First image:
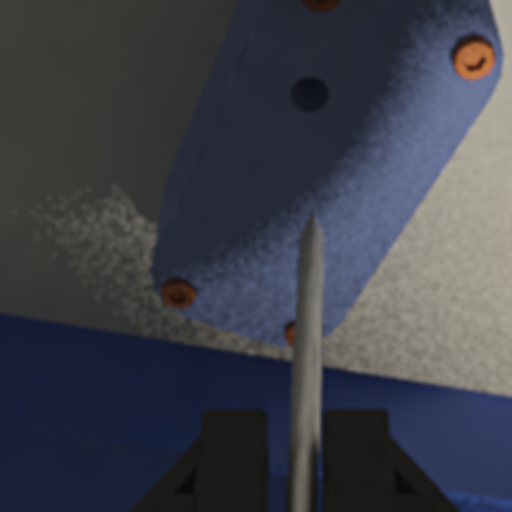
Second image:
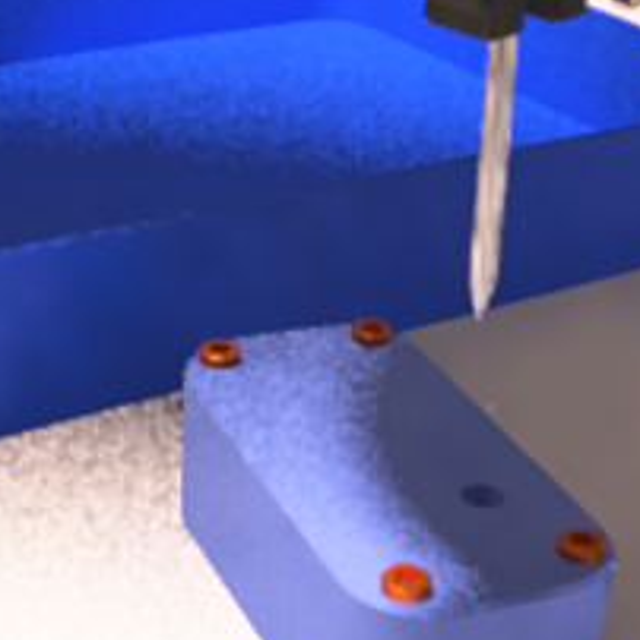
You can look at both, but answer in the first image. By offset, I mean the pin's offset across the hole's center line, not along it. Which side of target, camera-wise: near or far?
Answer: Far.
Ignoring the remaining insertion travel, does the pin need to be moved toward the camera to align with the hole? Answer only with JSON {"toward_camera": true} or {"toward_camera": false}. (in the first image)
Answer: {"toward_camera": true}
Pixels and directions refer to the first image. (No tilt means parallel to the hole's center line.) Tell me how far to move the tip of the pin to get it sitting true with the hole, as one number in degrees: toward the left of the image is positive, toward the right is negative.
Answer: 1.7°
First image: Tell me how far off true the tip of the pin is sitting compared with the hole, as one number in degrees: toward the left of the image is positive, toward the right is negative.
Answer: -1.7°
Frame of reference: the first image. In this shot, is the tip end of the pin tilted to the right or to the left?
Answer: It's tilted to the right.
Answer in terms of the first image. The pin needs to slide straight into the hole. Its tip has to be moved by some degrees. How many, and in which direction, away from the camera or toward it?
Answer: 3.1 degrees, away from the camera.
